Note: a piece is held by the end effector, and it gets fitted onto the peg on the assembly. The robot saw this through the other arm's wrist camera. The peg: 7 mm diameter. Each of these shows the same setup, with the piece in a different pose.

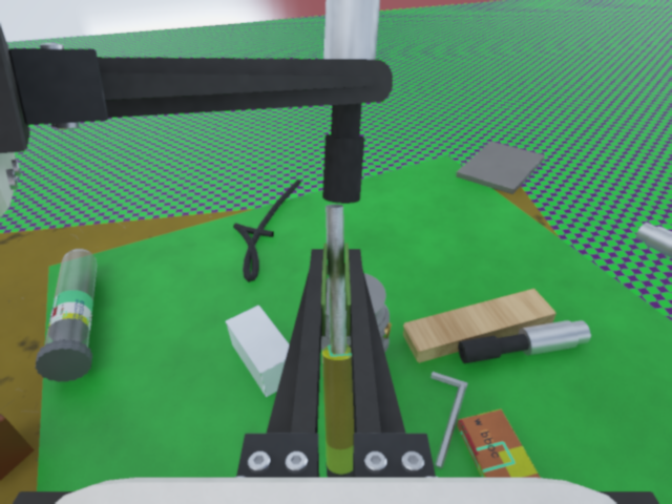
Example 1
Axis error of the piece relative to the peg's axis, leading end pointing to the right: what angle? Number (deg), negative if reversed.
-5
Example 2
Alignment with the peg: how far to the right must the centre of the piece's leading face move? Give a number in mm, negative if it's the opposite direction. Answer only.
-2.8
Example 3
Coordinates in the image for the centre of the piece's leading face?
(341, 199)

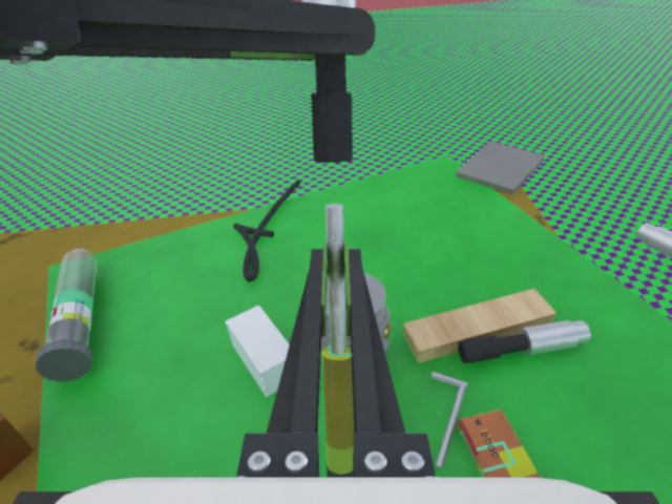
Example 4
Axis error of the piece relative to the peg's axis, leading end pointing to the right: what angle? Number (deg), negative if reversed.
0
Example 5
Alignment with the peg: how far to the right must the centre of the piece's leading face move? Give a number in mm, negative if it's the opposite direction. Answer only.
0.0
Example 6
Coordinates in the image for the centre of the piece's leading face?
(333, 160)

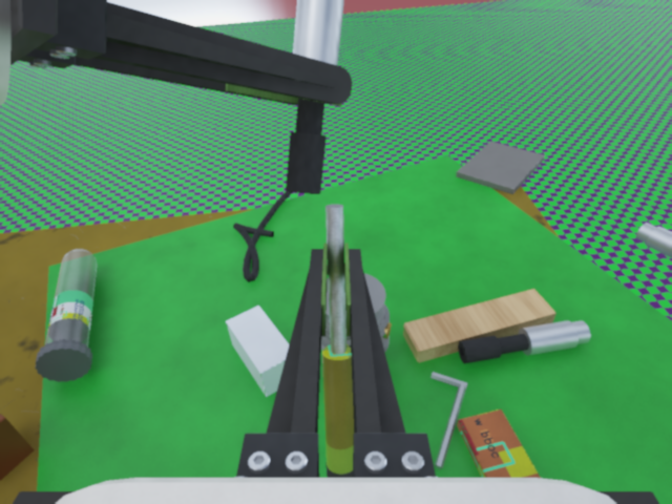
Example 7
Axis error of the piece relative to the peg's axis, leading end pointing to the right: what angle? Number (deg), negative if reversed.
-8
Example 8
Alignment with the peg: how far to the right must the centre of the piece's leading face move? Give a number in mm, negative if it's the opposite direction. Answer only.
12.6
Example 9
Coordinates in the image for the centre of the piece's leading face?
(303, 192)

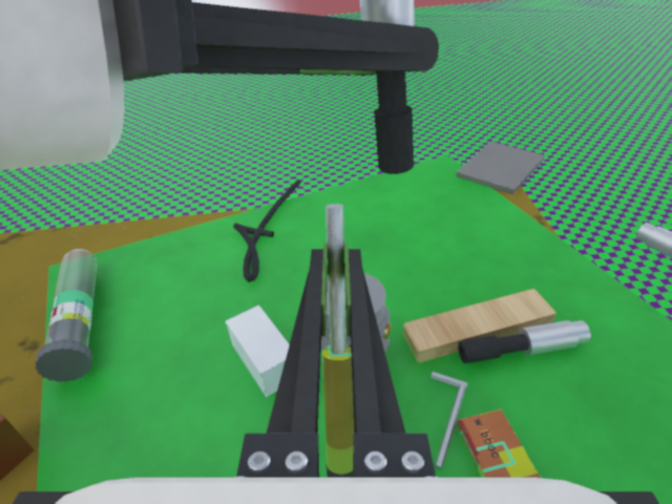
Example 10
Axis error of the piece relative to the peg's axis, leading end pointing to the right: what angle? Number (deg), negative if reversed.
5
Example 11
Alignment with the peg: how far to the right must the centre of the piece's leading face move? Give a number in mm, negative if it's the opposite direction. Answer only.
-25.1
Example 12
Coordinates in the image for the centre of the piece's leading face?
(396, 166)

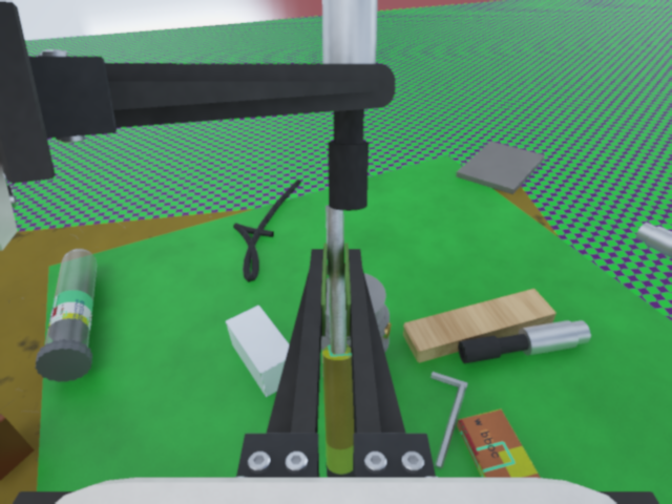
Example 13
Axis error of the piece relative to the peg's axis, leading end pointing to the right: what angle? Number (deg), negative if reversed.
-2
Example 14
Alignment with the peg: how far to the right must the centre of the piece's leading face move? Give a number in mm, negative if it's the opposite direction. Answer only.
-5.2
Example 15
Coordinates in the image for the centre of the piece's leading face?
(347, 206)

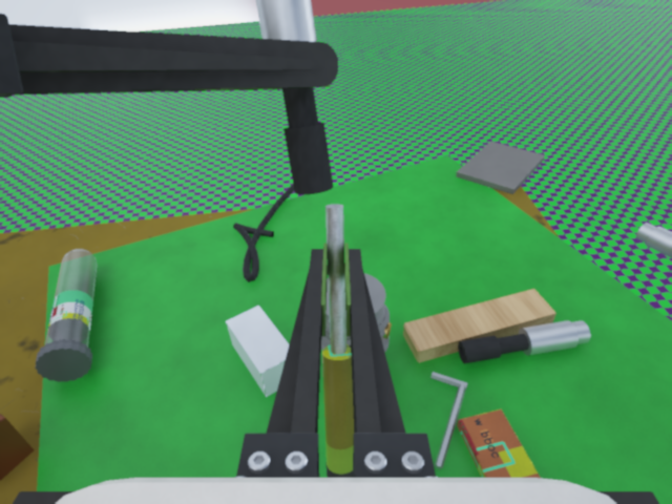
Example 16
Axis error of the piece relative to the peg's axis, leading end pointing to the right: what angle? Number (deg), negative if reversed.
7
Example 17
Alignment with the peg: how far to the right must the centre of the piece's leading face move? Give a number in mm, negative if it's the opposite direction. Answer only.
7.6
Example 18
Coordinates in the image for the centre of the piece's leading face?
(314, 190)

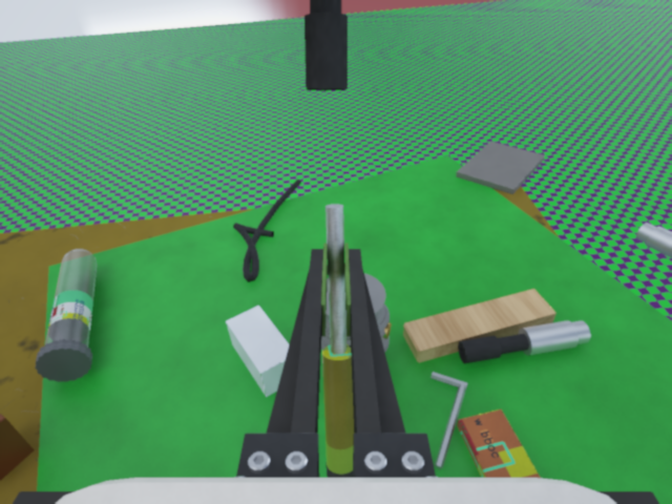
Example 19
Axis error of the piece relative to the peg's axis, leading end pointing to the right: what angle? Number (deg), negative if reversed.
-1
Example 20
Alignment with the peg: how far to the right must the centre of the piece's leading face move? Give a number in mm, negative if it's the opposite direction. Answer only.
1.7
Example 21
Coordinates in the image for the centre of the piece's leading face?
(326, 89)

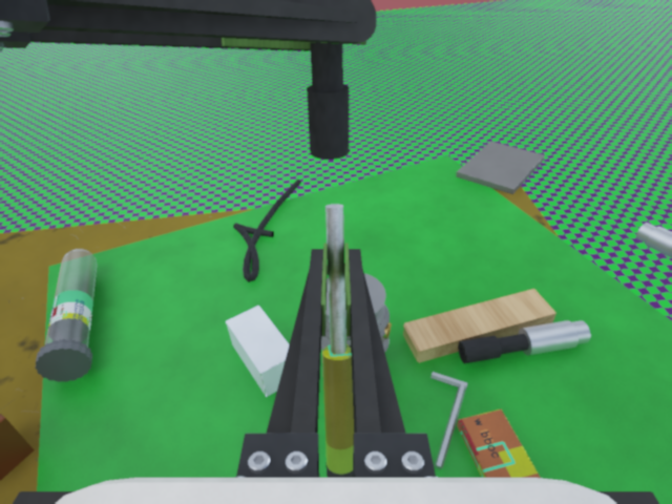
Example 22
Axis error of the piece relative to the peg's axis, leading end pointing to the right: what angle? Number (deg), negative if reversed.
0
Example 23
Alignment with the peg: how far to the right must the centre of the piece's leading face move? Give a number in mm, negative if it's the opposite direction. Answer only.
1.2
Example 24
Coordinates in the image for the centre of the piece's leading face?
(329, 152)
